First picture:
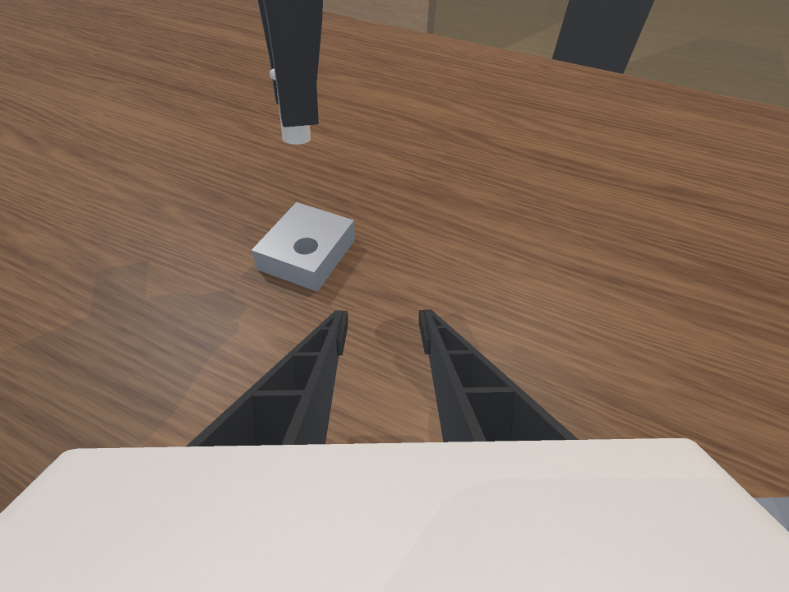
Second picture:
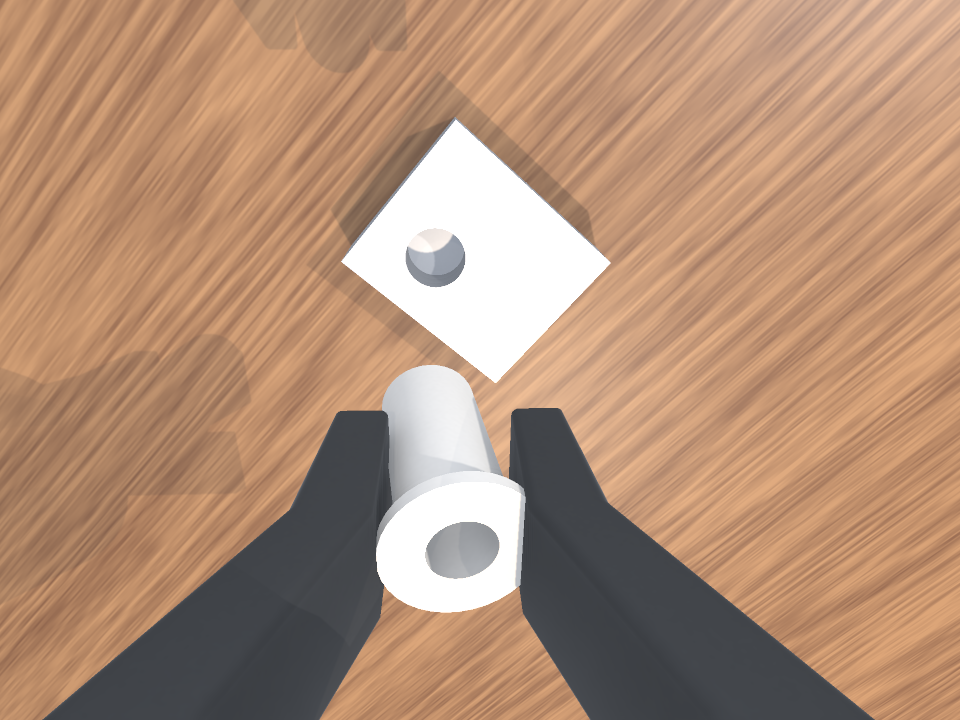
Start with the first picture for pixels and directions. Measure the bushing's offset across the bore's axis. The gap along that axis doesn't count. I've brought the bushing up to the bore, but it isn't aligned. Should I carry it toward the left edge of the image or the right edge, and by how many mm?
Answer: The left edge, 5.3 mm
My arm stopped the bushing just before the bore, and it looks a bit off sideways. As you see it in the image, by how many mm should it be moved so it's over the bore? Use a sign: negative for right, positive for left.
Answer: +5.3 mm
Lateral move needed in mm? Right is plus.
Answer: -5.3 mm
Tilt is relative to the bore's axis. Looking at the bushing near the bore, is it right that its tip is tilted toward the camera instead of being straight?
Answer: Yes
